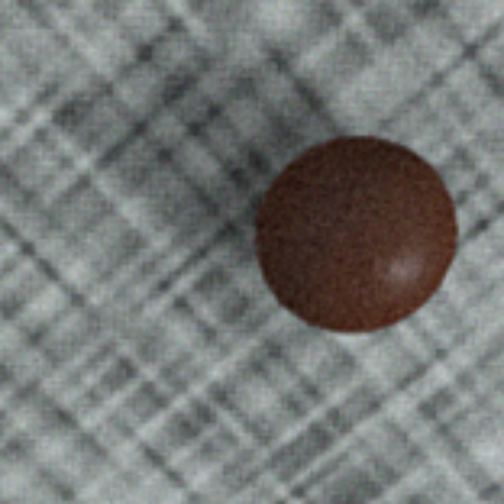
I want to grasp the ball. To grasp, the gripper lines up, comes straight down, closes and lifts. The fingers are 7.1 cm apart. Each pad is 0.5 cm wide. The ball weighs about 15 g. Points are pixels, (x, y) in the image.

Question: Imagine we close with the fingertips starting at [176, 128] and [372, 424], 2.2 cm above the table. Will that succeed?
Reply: No.
